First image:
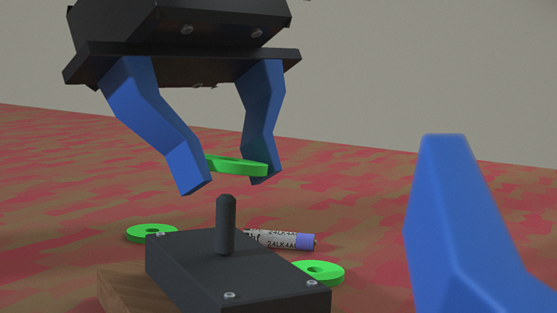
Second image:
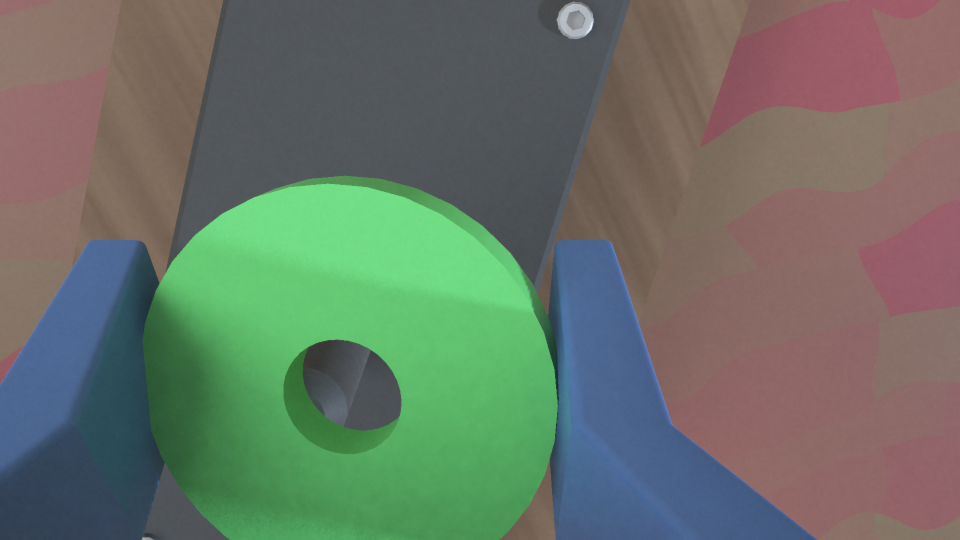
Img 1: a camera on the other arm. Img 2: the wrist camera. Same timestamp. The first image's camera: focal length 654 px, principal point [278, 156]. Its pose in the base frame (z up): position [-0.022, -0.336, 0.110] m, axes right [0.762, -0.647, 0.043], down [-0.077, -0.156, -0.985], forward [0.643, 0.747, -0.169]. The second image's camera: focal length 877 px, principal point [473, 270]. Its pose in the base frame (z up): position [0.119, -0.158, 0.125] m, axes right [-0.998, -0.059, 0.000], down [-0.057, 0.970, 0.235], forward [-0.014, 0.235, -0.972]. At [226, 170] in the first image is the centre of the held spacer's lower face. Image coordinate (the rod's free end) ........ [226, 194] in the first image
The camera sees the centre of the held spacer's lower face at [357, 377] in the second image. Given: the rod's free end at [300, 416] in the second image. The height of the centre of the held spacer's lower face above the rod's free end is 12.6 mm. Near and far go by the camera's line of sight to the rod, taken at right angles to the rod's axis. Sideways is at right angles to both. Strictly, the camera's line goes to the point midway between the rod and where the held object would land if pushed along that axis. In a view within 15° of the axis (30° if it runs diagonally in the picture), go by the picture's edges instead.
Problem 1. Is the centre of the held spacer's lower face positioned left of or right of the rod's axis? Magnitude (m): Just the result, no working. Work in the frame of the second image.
0.0032 m right

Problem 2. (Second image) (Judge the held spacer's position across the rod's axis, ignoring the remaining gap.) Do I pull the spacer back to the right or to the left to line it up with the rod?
left

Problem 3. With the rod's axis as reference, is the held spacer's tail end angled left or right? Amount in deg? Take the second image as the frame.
8° left

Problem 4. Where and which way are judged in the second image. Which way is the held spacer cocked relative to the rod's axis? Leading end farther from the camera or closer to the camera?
Closer

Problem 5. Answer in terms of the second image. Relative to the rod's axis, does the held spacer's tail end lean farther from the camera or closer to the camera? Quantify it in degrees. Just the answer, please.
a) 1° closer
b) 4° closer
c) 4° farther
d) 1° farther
c

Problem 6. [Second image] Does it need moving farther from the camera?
Yes.

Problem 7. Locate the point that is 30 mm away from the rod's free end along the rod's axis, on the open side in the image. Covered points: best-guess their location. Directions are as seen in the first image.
[228, 122]

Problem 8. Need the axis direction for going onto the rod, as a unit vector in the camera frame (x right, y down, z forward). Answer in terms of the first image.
[-0.04, 0.98, 0.17]

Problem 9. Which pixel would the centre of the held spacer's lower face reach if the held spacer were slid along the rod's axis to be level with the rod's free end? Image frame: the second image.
[375, 328]

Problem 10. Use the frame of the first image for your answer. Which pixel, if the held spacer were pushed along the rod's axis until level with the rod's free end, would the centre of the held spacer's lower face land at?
[225, 201]
